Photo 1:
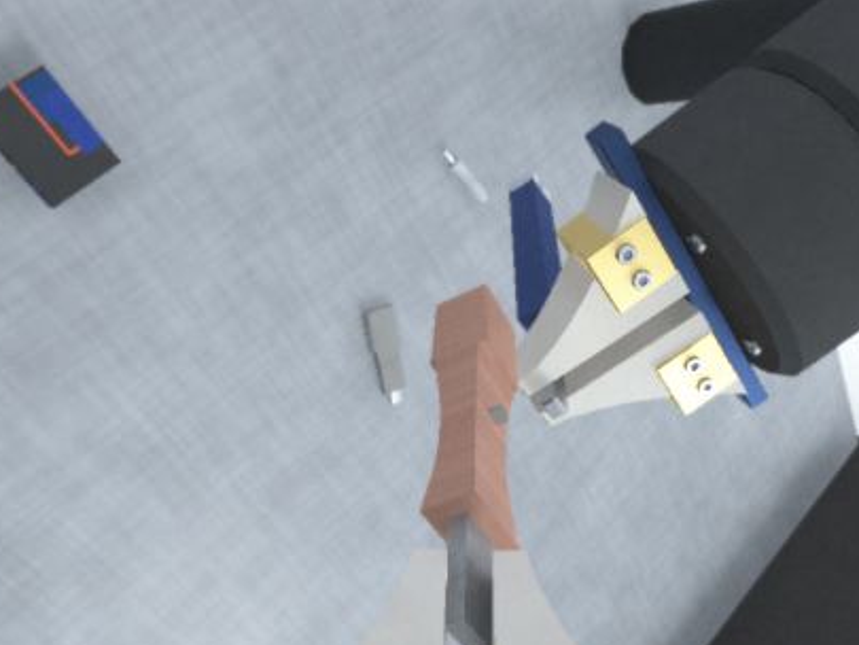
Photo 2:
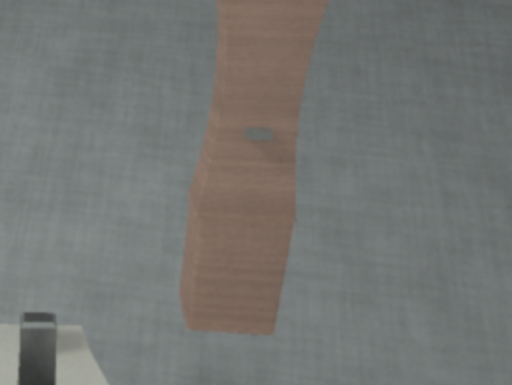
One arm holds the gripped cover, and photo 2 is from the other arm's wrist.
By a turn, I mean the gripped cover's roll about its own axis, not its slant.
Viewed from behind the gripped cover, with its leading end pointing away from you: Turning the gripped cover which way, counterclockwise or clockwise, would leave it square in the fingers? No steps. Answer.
Clockwise
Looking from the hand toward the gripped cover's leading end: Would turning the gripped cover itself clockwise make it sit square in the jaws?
Yes
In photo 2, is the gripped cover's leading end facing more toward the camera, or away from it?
Away
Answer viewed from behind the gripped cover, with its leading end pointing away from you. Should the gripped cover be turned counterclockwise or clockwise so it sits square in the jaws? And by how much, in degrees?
Clockwise, 29°
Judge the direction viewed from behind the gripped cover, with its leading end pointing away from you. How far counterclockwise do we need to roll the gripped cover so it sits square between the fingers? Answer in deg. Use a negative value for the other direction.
-29
